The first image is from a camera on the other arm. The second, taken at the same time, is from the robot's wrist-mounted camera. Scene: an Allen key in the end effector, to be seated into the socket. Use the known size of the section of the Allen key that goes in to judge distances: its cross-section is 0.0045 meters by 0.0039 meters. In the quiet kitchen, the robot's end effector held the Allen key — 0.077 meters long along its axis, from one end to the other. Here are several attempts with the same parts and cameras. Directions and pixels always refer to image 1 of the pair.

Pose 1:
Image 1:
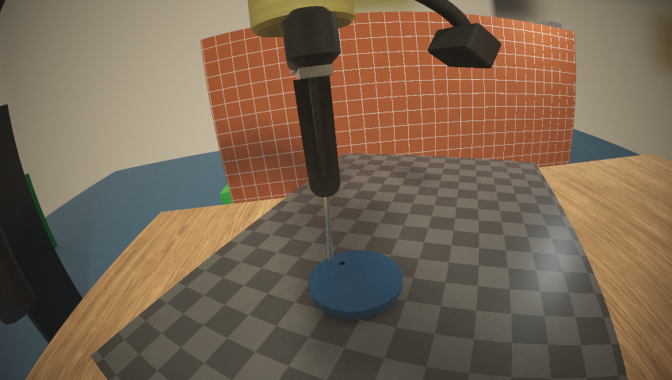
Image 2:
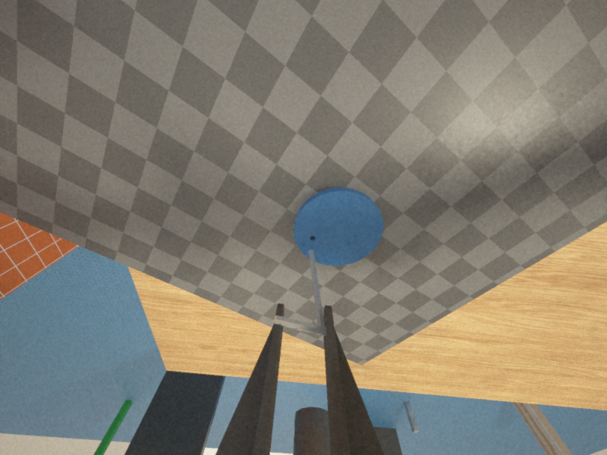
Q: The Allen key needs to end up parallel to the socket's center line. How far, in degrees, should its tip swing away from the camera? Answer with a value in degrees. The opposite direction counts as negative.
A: -3
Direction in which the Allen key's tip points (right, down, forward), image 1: [0.03, 0.90, 0.44]
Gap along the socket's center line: 5.9 mm

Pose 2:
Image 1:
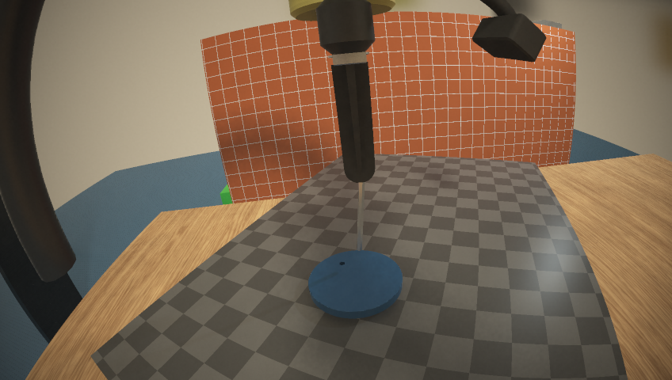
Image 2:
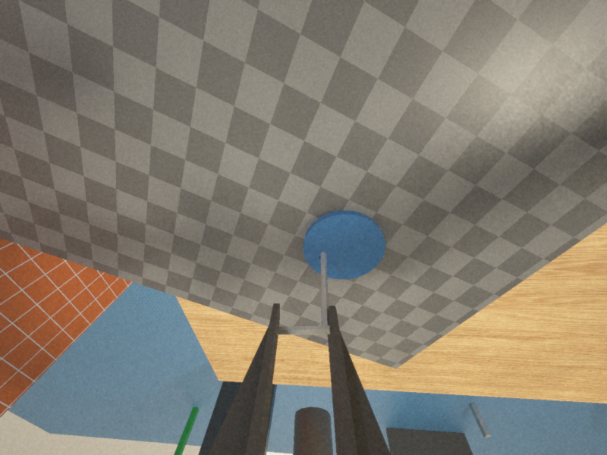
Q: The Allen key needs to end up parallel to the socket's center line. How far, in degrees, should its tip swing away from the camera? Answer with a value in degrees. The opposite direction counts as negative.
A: 0
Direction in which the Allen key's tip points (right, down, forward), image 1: [0.01, 0.92, 0.39]
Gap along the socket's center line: 12.7 mm

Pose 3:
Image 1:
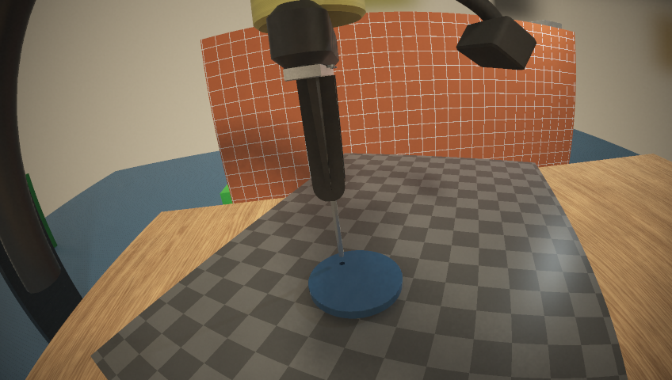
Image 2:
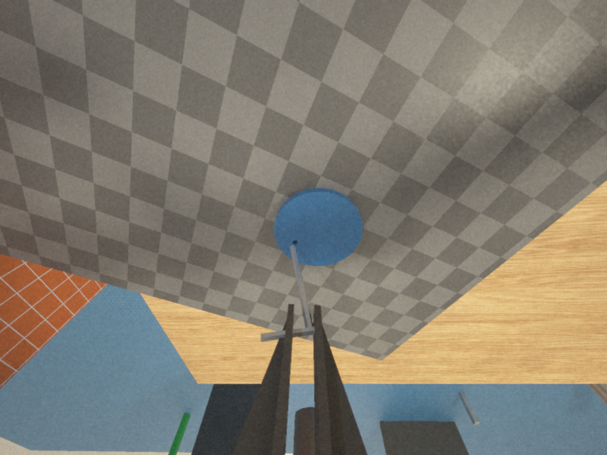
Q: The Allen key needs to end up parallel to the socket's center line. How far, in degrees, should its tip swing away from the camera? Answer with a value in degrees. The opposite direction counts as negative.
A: -11
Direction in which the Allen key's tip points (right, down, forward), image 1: [0.11, 0.83, 0.55]
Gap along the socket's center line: 6.7 mm

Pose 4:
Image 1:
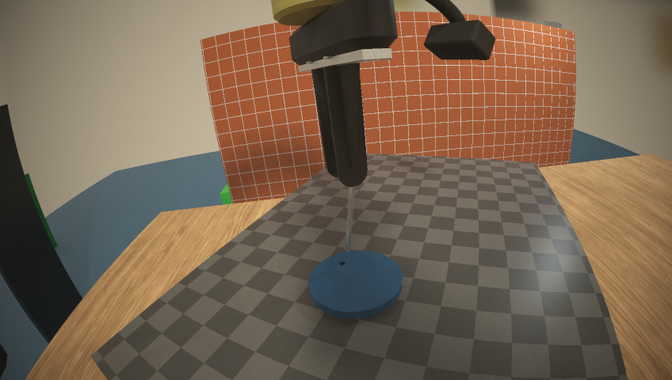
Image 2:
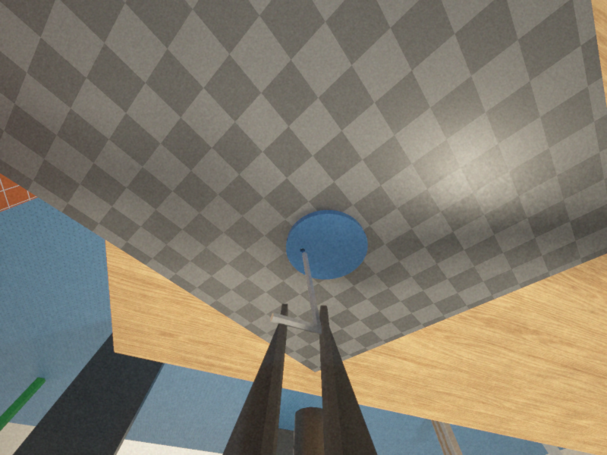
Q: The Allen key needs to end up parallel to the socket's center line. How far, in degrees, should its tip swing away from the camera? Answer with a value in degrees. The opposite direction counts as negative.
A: -4
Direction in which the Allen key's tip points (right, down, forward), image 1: [-0.03, 0.90, 0.44]
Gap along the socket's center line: 11.9 mm

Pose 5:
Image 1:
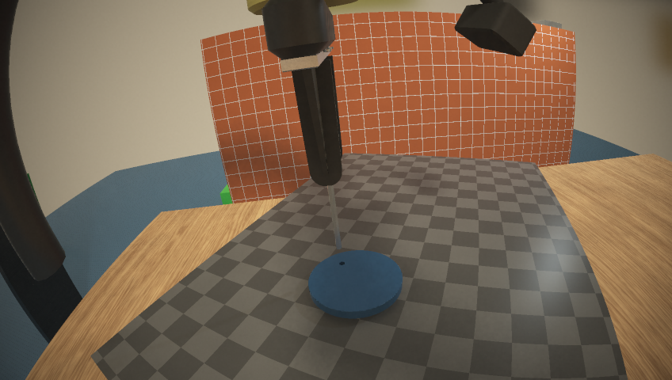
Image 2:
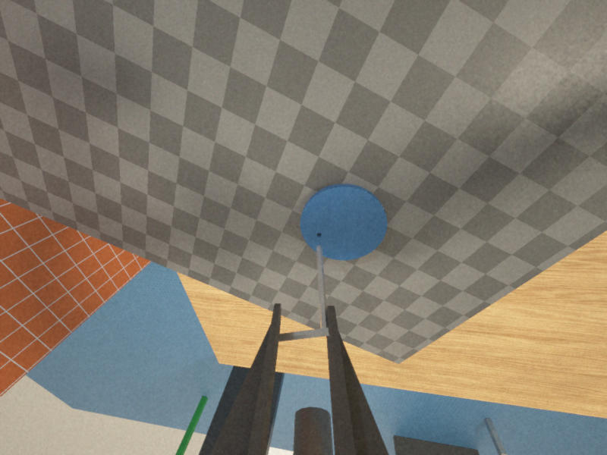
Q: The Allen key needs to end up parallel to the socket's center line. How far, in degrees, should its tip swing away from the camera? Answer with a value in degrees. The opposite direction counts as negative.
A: -7
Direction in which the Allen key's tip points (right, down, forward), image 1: [0.11, 0.86, 0.50]
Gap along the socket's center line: 16.7 mm

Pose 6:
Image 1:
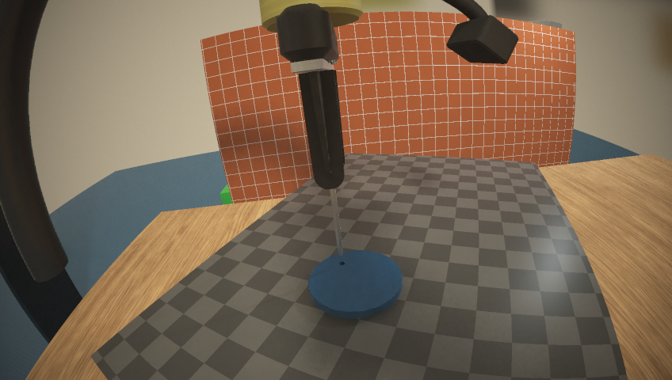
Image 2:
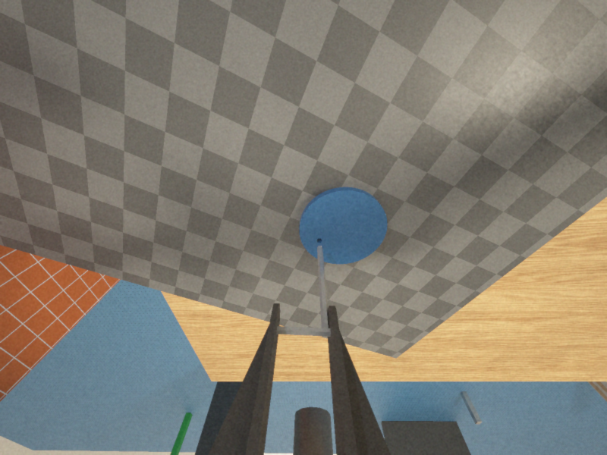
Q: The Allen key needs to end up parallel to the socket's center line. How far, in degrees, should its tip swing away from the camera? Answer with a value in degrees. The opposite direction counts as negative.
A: 0
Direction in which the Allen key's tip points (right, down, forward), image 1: [0.11, 0.91, 0.39]
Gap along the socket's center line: 9.3 mm
